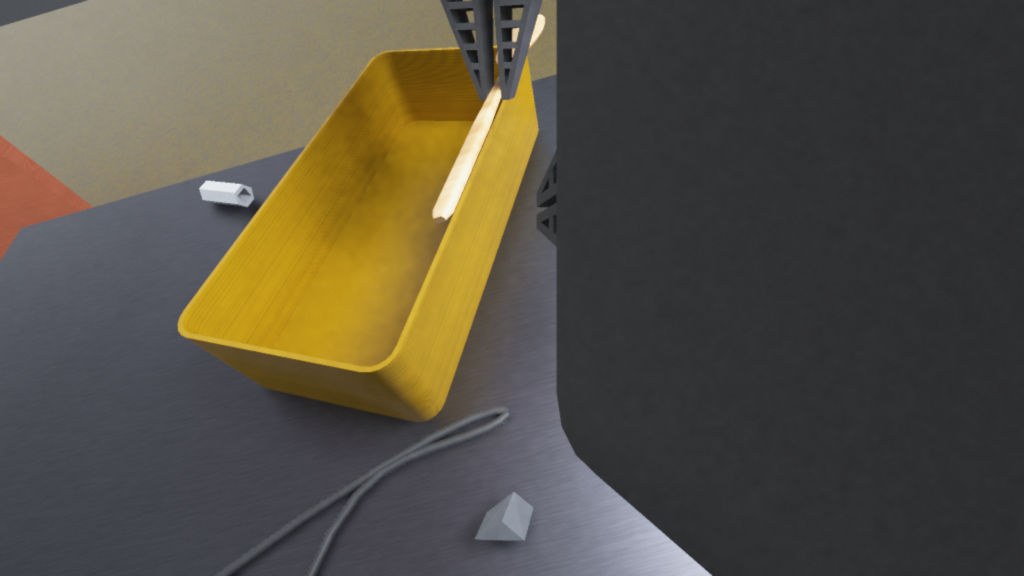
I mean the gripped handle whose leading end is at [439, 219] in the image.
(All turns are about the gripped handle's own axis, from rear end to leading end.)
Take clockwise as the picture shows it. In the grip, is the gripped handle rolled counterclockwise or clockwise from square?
counterclockwise

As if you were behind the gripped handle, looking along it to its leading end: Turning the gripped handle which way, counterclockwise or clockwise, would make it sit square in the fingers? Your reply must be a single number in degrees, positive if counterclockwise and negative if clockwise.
25

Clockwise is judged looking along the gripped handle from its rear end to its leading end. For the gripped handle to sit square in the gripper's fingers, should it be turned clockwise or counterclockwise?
counterclockwise

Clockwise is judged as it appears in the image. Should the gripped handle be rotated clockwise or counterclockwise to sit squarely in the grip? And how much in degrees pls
clockwise, 25 degrees
